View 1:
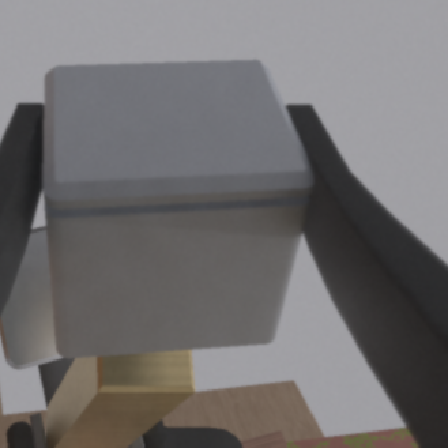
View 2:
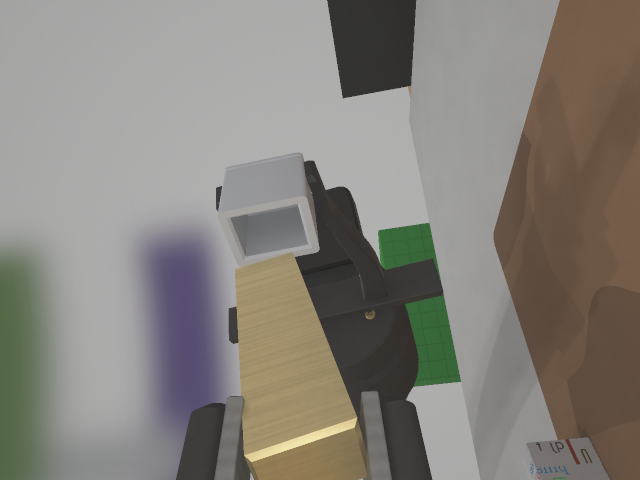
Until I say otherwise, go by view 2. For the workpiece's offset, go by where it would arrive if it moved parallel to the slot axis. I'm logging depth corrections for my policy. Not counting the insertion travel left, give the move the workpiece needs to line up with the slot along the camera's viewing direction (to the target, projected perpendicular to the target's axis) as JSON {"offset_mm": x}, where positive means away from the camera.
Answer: {"offset_mm": 2.8}
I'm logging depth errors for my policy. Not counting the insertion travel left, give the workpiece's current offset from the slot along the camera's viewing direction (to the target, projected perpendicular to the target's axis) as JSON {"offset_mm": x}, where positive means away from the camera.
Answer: {"offset_mm": -2.8}
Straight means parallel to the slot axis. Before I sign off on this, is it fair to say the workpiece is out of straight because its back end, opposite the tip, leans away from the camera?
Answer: No
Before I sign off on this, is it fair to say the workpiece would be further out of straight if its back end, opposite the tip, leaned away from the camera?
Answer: No
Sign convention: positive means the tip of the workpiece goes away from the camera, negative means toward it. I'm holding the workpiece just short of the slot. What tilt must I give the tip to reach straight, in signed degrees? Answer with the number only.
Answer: -20
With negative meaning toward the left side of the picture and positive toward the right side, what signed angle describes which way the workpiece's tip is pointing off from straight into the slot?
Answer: -5°
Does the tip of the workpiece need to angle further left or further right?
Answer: Further right
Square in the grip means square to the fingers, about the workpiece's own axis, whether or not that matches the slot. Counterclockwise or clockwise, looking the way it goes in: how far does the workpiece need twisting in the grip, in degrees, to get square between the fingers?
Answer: clockwise, 12 degrees
